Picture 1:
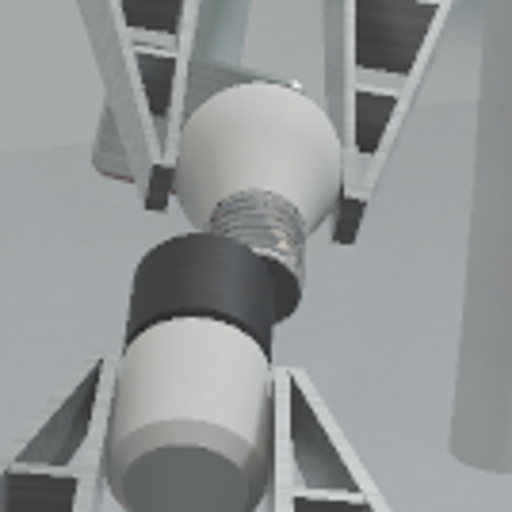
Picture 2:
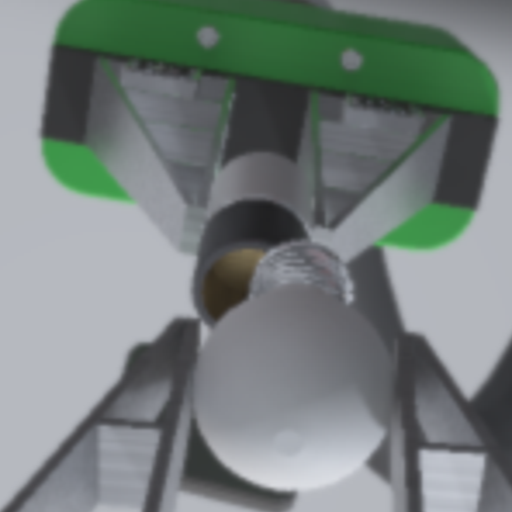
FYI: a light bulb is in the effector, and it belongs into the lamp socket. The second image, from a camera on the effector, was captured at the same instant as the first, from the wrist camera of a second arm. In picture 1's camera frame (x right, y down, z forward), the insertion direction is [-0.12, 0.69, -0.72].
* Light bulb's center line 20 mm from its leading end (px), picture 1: (255, 207)
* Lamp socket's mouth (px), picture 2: (249, 293)
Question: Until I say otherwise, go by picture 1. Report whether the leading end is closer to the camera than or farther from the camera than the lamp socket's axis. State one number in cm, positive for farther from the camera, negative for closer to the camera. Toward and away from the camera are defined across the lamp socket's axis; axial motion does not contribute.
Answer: 0.89
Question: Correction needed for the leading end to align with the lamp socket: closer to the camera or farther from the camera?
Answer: Closer
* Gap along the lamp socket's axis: 1.14 cm
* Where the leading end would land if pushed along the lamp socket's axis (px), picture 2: (303, 248)
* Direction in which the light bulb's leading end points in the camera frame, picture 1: [-0.11, 0.68, -0.72]
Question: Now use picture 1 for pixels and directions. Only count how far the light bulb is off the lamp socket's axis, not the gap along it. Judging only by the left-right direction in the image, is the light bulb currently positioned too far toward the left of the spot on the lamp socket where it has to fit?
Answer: No
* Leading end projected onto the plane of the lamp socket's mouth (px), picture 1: (248, 346)
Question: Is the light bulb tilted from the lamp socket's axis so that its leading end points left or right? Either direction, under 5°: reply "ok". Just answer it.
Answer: ok
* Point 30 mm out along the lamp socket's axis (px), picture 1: (214, 156)
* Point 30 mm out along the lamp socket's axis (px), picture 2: (236, 395)
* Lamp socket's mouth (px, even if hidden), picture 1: (202, 288)
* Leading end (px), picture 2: (300, 283)
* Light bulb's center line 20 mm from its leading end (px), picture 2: (295, 352)
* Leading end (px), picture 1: (251, 292)
